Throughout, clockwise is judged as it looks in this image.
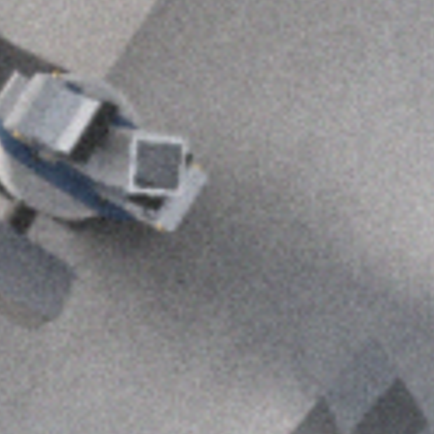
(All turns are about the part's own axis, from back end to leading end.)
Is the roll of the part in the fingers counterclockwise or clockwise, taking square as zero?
Counterclockwise
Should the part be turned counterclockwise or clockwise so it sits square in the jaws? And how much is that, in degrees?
Clockwise, 29 degrees
